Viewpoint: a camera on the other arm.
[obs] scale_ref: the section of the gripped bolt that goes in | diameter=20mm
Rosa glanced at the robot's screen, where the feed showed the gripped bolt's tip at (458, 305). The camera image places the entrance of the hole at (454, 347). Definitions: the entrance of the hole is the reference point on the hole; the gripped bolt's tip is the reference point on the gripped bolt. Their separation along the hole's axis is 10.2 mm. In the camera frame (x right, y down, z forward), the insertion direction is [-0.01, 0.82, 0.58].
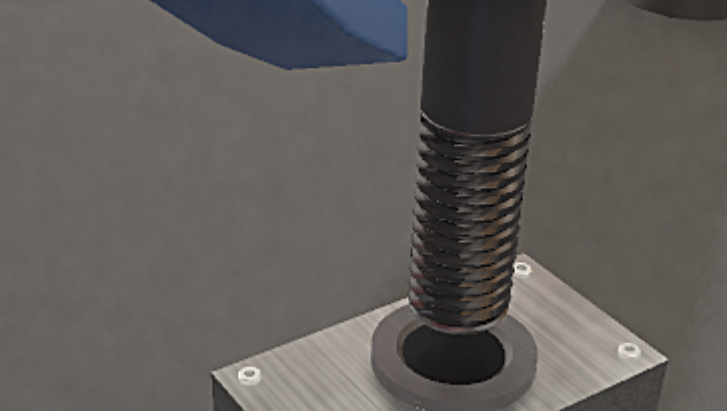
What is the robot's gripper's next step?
It's lined up and straight, so slide it straight in.
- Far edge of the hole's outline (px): (457, 316)
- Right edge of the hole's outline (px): (506, 352)
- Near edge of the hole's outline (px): (451, 380)
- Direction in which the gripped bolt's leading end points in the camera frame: [-0.01, 0.82, 0.58]
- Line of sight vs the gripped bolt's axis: 54 degrees
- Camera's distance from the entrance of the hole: 24.3 cm
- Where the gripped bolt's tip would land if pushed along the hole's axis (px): (454, 347)
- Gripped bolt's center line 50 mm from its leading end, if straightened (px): (480, 68)
